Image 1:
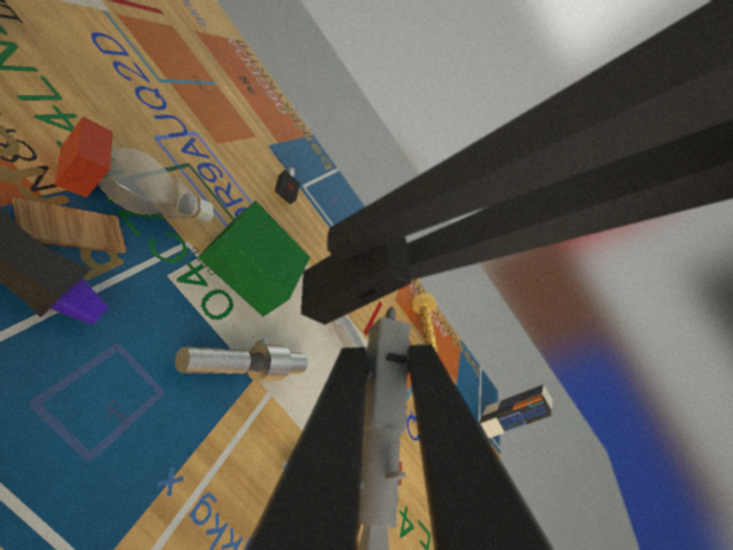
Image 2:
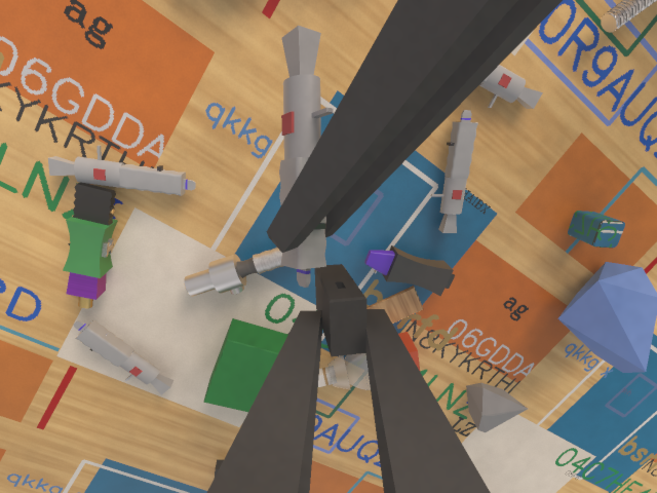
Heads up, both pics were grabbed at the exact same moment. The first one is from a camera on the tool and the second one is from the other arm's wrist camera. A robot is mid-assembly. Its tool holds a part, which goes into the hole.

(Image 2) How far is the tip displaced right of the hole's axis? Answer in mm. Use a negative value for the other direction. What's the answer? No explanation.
-10
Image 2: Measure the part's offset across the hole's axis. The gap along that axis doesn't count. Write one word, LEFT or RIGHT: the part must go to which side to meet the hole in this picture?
RIGHT
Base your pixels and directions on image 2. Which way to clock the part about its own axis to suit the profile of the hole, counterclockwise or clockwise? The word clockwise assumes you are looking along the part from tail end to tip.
Clockwise
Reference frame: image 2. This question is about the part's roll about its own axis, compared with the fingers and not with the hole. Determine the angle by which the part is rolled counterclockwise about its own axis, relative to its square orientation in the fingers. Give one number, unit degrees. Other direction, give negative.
-24.1
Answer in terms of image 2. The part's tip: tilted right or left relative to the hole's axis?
Left
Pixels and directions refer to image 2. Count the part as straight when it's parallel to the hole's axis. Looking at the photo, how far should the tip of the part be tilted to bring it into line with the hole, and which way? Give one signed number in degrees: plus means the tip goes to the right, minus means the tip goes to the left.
2.0°
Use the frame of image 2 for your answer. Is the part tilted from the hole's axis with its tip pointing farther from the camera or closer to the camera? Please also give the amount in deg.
Closer, 7.0°
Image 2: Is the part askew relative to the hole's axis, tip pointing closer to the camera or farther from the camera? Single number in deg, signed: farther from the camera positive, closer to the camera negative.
-7.0
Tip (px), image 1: (390, 309)
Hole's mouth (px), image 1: (367, 293)
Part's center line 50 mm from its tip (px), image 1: (377, 500)
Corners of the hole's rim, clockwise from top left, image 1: (357, 296), (372, 288), (378, 291), (362, 299)
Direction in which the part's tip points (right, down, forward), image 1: [0.08, -0.86, 0.51]
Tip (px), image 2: (303, 286)
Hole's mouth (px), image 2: (340, 285)
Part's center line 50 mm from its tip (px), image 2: (301, 102)
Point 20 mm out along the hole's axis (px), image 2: (338, 215)
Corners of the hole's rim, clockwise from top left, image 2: (334, 282), (342, 281), (346, 287), (338, 288)
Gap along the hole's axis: 0 mm
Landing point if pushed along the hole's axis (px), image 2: (303, 287)
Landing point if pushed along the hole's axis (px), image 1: (390, 308)
